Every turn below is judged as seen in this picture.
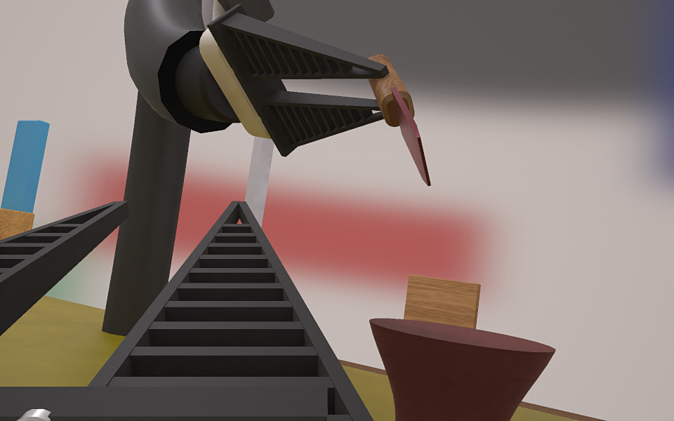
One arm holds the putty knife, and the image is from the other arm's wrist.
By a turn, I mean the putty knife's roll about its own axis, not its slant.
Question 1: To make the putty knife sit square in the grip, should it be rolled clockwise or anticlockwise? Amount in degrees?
8° anticlockwise

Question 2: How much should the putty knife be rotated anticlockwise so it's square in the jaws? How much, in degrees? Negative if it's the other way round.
8
